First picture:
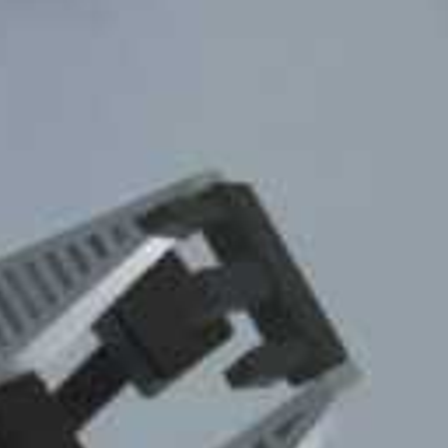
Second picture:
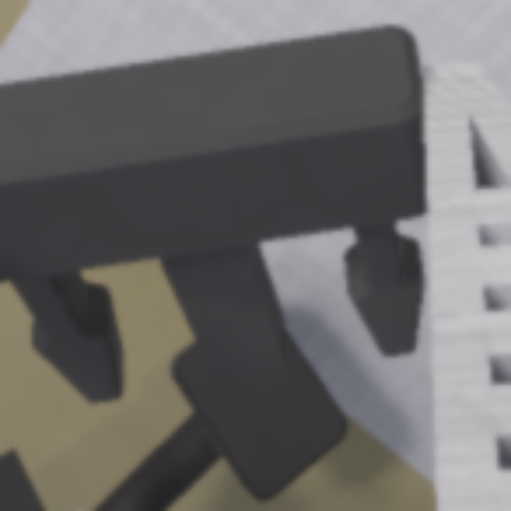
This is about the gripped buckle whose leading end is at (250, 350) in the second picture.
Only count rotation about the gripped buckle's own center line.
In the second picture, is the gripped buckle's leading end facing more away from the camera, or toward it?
Away
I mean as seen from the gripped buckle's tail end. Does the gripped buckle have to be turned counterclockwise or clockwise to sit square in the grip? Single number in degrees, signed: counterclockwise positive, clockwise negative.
-5.0
